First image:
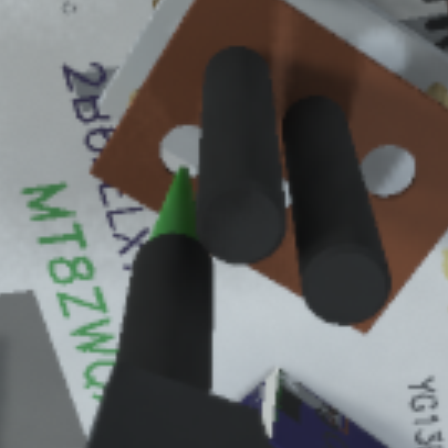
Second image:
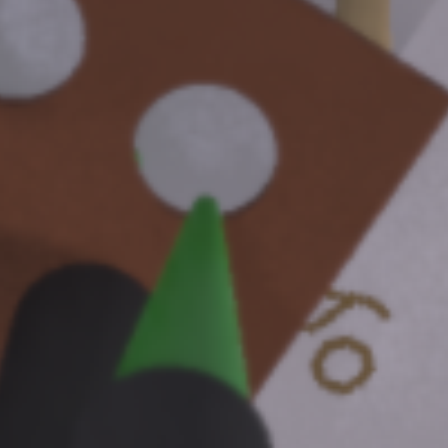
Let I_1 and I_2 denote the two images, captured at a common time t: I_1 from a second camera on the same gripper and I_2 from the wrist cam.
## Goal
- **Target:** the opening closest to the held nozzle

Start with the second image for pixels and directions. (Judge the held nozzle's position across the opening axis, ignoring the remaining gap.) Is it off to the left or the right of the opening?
right
